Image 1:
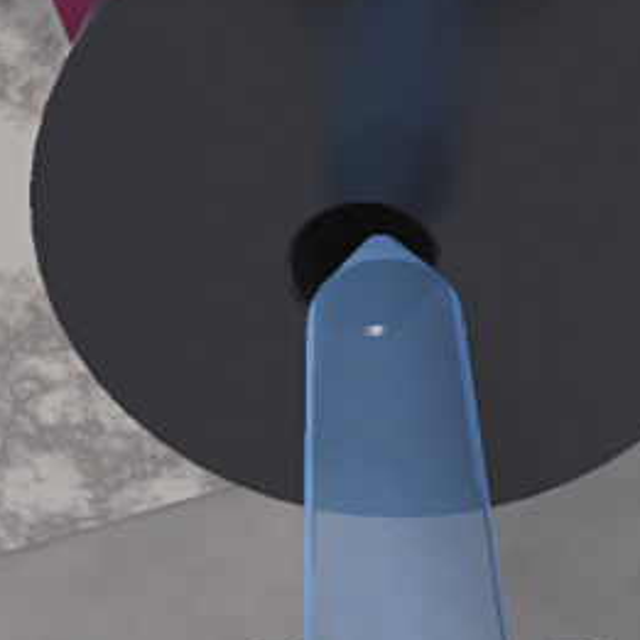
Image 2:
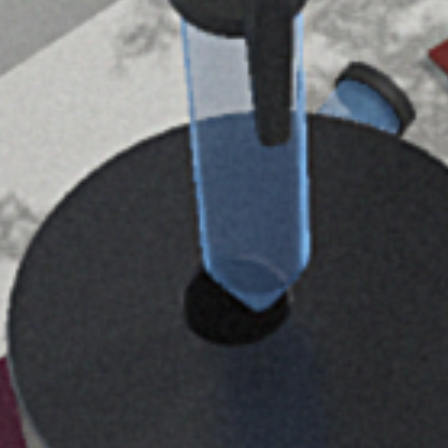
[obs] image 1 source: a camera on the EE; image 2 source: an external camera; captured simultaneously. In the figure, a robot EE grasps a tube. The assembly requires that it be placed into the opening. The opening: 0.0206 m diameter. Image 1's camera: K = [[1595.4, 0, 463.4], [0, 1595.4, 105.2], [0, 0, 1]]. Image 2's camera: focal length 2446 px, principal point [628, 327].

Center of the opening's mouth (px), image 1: [364, 269]
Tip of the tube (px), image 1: [380, 250]
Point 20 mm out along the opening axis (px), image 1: [359, 352]
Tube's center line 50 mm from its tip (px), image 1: [396, 488]
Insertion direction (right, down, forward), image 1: [-0.03, -0.45, 0.89]
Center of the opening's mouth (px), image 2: [235, 299]
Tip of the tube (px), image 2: [259, 298]
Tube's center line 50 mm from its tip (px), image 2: [249, 152]
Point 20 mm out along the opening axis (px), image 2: [229, 239]
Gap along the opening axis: 1.7 mm
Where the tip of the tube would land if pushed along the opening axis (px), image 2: [259, 303]
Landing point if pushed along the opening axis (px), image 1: [380, 244]
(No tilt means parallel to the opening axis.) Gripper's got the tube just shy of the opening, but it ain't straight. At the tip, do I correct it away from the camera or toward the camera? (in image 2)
Toward
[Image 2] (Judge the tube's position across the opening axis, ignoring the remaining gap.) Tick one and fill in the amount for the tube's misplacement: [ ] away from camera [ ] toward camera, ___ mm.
Toward camera, 1.5 mm
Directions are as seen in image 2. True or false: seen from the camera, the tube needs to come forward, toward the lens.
False
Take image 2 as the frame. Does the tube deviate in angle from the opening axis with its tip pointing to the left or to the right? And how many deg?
Left, 1°
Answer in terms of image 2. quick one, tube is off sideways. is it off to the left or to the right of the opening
to the right
